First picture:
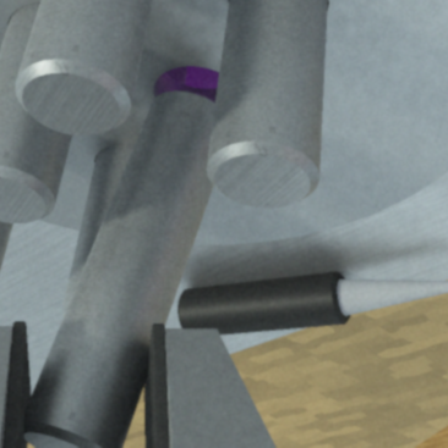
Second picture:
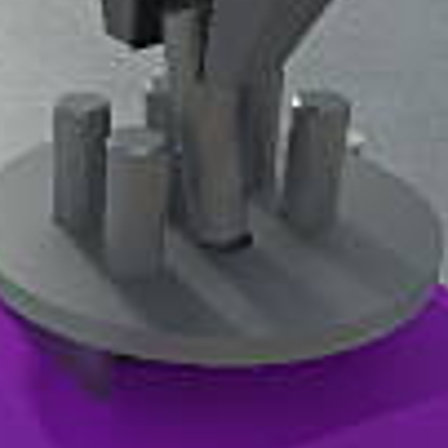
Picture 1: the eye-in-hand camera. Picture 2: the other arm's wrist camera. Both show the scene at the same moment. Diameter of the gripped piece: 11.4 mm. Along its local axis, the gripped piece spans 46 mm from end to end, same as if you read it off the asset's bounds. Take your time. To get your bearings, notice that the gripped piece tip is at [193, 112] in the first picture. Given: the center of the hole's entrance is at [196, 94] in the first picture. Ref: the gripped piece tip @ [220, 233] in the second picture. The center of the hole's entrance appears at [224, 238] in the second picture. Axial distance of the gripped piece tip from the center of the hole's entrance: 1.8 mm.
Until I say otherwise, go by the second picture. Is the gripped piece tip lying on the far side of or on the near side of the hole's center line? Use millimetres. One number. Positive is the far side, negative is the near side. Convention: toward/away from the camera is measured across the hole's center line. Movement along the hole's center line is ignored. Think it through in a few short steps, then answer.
The second picture: tip at [220, 233], hole at [224, 238]
The first picture: tip at [193, 112], hole at [196, 94]
Let g be the gap along the axis, d the offset away from the second picture's camera, and s the offset to the right in the second picture
s ≈ -0.9 mm
In the second picture it looks 0.9 mm out along the axis: 0.89 g + 0.46 d = 0.9
In the first picture it looks 2.4 mm out along the axis: 0.78 g - 0.54 d - 0.32 s = 2.4
Solving: g = 1.7 mm, d = -1.4 mm
So: -1.4
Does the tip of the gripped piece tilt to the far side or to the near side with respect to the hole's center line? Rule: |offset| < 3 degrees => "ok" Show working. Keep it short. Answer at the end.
If it were straight, the gripped piece would be seen about 63° from end-on
It's seen about 65° from end-on
Its rear end leans 65 - 63 = 2° to the far side, so its tip points to the near side
So: ok
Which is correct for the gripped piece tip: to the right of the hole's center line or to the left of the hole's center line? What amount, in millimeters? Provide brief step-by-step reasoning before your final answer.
Tip at [220, 233], hole at [224, 238]
Gap along the axis ≈ 1.8 mm
Pushed straight in, it lands at [219, 241]
Its miss has a component of 4.5 px left
Scale that way ≈ 5.11 px/mm
Offset = 4.5 / 5.11 = 0.9 mm
So: 0.9 mm left
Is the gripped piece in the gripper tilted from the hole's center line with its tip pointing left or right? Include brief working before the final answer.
Tip at [220, 233]
30 mm back along its center line: [200, 88]
If it were straight, that would be at [231, 88]
The difference has a component of 31.0 px left
At about 5.46 px/mm, that's 31.0 / 5.46 = 5.7 mm
Its rear end leans asin(5.7 / 30) = 11° that way, so its tip points right
So: Right
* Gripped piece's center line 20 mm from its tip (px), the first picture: [145, 241]
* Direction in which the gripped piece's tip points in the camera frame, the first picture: [0.34, -0.77, 0.54]
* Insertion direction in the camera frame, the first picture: [0.16, -0.76, 0.62]
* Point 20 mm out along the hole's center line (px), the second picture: [231, 145]
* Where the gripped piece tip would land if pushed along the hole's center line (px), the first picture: [195, 102]
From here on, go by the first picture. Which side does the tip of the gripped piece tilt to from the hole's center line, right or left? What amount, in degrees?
10 degrees right
